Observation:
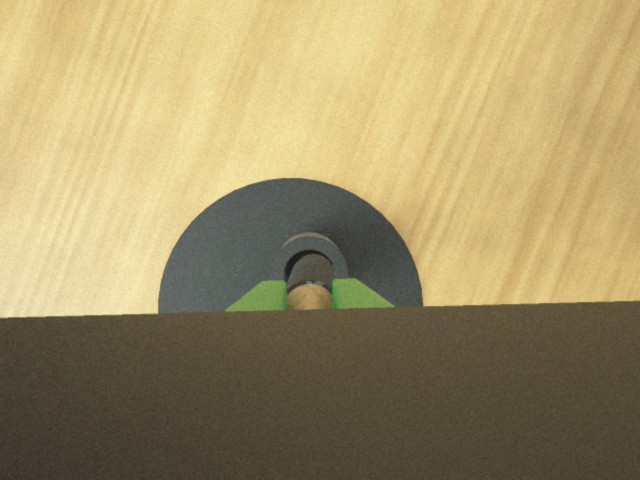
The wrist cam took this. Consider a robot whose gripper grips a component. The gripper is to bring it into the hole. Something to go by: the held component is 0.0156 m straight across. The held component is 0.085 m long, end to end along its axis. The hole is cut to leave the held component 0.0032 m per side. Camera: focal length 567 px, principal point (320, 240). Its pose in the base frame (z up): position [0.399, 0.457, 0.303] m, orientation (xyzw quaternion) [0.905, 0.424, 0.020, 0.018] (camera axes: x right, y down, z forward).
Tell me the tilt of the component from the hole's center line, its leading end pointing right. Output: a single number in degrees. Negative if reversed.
+1
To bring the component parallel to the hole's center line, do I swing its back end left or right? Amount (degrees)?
1° right
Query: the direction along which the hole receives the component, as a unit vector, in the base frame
[0.00, 0.00, -1.00]
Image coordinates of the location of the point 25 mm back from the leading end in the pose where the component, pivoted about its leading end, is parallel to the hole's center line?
(314, 283)
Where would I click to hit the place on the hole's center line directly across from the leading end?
(309, 285)
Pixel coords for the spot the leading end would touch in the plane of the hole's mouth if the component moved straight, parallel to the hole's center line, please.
(312, 267)
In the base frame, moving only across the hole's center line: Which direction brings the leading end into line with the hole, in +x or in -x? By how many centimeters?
0.19 cm +x
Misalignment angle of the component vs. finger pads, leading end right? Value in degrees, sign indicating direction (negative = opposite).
+1
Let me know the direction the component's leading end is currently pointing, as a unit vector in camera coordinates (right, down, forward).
[0.00, -0.07, 1.00]
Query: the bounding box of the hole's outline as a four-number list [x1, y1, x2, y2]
[283, 249, 335, 301]
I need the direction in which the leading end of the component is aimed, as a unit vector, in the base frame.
[0.00, 0.03, -1.00]
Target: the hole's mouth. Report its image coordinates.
(309, 275)
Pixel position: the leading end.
(313, 275)
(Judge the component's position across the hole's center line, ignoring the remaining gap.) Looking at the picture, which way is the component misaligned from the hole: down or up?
Up
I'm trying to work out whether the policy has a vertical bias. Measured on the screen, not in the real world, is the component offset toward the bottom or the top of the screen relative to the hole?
Top
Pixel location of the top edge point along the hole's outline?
(309, 249)
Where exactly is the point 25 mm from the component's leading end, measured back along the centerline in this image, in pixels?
(312, 285)
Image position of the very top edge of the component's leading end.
(313, 256)
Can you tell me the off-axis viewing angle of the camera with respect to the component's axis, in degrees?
8
